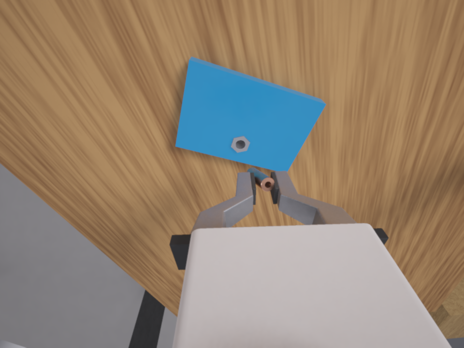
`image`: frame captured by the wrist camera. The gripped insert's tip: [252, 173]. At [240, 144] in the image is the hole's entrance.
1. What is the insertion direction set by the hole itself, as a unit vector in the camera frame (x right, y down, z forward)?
[-0.02, -0.62, 0.78]

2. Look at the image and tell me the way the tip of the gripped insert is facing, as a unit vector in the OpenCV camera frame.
[-0.24, -0.25, 0.94]

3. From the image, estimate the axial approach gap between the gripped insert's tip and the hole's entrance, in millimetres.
46 mm

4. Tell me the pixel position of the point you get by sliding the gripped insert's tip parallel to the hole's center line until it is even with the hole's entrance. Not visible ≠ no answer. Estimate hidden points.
[247, 141]

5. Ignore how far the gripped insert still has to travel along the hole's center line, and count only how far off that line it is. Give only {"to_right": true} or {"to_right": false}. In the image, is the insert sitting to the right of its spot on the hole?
{"to_right": true}

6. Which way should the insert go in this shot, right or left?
It should go left.

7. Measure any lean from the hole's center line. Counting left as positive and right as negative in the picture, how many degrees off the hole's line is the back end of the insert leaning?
-16.2°

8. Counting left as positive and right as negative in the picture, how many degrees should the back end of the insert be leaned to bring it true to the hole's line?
16.2°

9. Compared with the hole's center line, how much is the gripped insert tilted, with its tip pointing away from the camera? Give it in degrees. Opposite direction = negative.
21.6

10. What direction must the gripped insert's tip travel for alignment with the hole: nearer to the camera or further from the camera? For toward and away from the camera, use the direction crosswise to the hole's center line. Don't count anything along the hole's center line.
Further

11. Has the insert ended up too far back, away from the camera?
No
